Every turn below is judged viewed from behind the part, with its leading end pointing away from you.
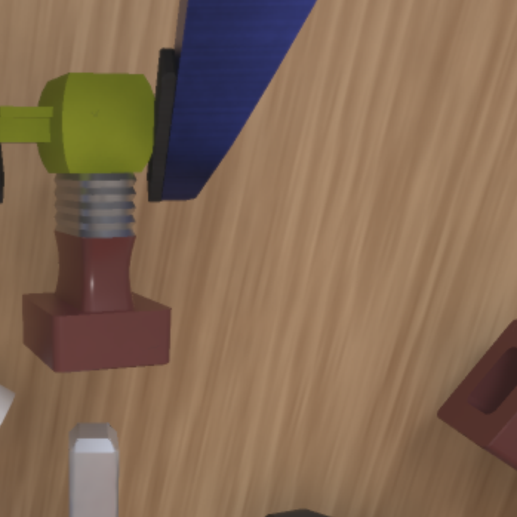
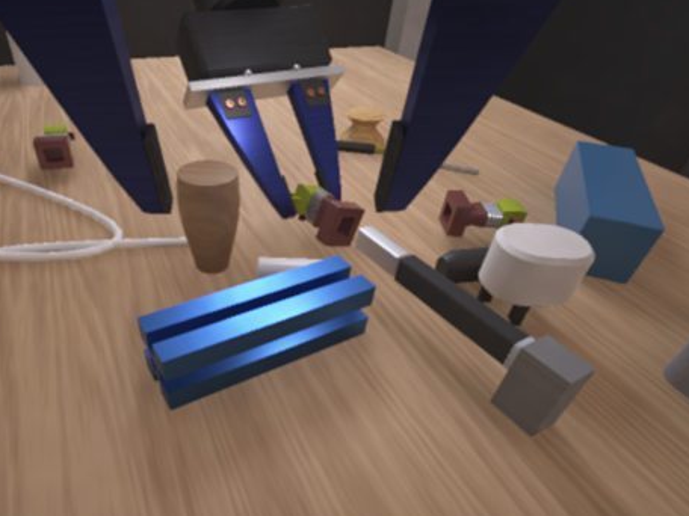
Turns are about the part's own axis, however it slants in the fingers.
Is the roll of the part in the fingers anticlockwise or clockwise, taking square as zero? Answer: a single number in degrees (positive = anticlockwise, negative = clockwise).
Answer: 17
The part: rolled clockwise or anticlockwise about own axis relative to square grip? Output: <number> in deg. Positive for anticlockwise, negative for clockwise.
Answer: 17
